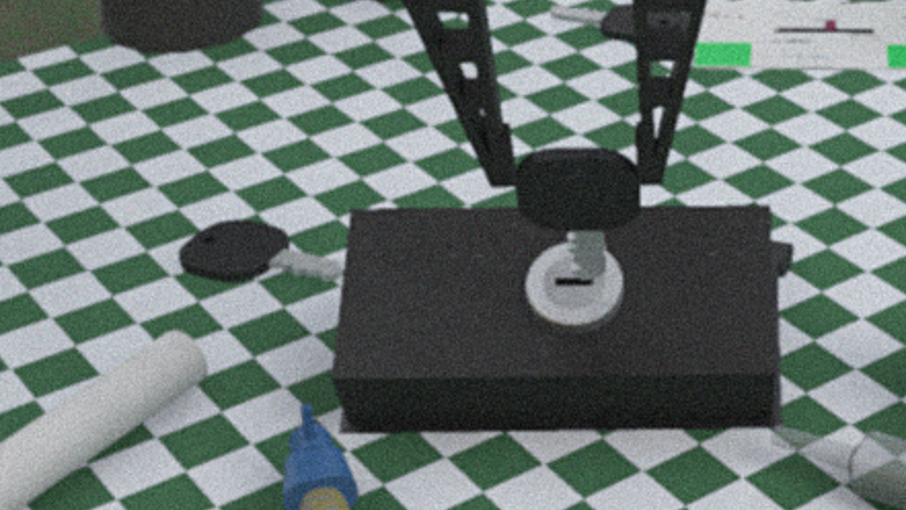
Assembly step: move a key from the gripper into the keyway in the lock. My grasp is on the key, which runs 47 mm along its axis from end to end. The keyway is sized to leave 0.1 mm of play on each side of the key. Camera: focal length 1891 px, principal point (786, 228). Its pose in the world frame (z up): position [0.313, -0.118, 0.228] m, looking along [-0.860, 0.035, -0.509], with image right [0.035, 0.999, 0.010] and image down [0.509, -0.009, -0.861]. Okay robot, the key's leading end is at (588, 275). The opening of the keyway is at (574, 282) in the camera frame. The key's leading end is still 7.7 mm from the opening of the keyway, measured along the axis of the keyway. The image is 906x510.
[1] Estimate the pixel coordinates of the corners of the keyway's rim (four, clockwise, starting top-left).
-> (555, 278), (593, 277), (593, 286), (554, 286)

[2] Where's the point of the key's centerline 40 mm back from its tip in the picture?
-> (576, 173)

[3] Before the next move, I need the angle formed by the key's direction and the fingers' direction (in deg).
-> 1.9°

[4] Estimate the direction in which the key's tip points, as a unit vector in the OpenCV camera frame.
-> [-0.03, 0.57, 0.82]

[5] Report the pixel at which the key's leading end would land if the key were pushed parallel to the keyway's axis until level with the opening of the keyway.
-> (590, 292)

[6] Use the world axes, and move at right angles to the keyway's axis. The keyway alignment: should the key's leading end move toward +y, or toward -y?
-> -y

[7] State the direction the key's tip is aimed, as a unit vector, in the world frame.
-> [-0.41, 0.00, -0.91]

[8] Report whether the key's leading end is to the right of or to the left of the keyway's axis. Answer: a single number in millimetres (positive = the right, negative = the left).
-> 3.4

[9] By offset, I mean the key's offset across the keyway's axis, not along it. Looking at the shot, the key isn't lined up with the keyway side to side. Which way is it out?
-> Right

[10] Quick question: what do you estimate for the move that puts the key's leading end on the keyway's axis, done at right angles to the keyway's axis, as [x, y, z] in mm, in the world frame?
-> [-2.6, -3.9, 1.3]

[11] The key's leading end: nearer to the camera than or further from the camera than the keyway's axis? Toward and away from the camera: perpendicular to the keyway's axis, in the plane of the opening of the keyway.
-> Nearer

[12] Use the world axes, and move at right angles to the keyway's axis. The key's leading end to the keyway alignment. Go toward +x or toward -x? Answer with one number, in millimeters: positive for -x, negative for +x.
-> 2.6

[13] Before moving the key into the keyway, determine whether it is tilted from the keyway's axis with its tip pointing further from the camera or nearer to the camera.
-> Nearer

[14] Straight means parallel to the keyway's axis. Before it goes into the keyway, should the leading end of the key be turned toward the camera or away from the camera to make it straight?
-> away
